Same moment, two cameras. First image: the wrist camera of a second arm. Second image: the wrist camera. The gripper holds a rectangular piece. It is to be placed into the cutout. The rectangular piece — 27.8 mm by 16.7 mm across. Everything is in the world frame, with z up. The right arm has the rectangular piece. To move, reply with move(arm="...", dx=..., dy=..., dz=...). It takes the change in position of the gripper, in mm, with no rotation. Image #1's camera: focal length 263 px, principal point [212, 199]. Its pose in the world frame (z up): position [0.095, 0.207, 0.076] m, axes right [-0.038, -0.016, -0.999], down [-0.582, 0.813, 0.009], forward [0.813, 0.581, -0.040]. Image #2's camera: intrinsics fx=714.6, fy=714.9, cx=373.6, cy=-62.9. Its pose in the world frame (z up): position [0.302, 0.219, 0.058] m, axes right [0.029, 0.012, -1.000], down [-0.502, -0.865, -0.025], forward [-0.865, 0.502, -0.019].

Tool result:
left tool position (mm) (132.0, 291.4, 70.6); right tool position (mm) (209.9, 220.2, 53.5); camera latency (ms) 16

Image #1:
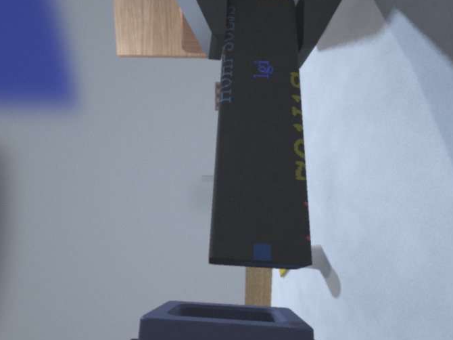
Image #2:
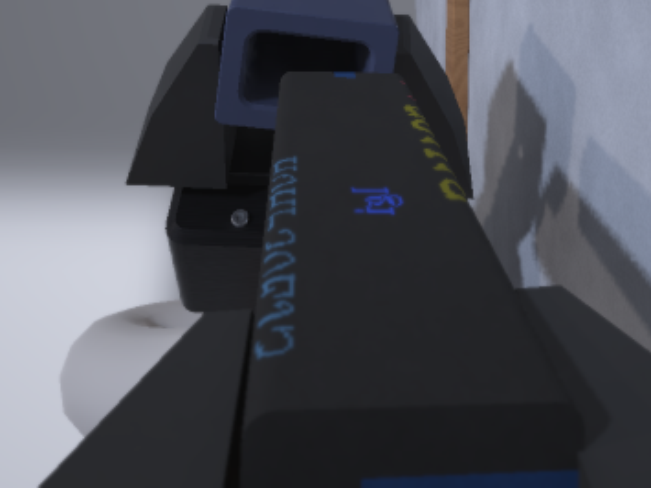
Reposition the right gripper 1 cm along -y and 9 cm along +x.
move(arm="right", dx=90.0, dy=-10.0, dz=0.0)
